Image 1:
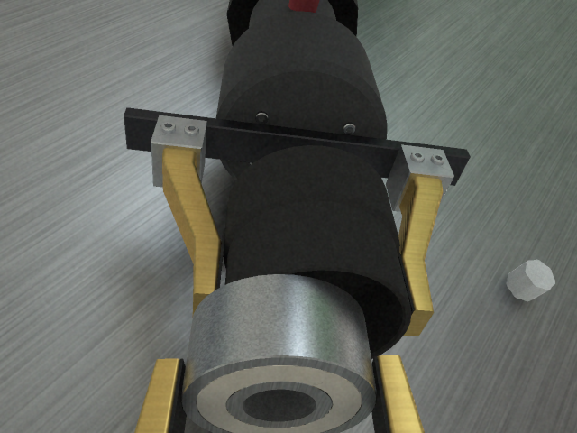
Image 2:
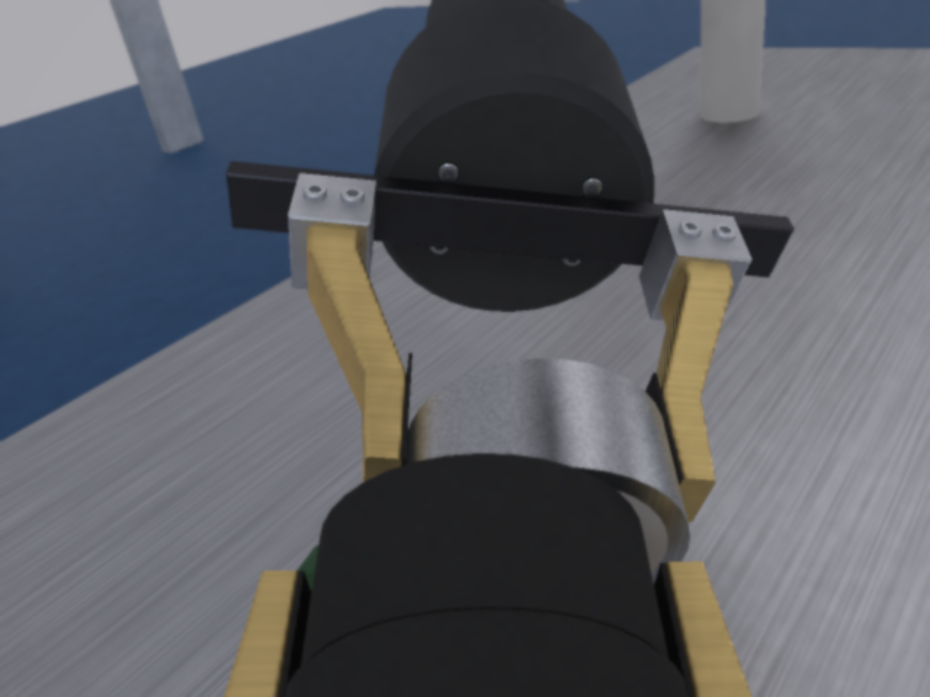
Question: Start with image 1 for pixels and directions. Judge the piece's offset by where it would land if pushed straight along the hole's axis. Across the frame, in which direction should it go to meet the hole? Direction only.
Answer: right

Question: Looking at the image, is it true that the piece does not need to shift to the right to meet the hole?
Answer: No

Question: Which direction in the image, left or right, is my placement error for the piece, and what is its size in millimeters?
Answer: Left, 10.0 mm
